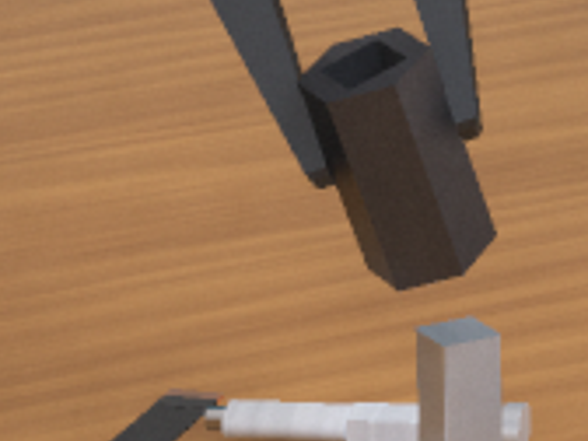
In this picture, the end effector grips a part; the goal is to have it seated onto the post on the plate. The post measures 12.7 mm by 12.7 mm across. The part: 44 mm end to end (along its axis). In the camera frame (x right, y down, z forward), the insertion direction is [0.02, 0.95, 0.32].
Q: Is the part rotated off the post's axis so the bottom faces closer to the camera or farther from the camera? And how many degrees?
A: 13° farther
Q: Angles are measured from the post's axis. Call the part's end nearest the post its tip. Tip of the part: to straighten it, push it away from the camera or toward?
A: Toward
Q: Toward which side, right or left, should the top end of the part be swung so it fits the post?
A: right
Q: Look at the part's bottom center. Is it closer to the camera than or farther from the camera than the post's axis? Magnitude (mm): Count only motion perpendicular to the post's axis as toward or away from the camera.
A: 11 mm farther
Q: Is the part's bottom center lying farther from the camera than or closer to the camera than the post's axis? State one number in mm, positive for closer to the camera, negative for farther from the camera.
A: -11
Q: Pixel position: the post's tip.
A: (457, 331)
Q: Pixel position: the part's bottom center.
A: (432, 252)
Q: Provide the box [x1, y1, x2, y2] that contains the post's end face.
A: [413, 316, 502, 346]
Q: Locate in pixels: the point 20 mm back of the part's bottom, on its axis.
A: (401, 168)
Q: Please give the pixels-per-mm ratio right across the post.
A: 5.2
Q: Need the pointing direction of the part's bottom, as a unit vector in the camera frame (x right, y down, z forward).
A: [0.28, 0.81, 0.52]
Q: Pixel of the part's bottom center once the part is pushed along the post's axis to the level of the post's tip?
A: (434, 313)
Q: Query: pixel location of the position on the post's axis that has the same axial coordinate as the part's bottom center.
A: (456, 269)
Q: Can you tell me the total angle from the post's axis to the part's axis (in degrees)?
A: 21
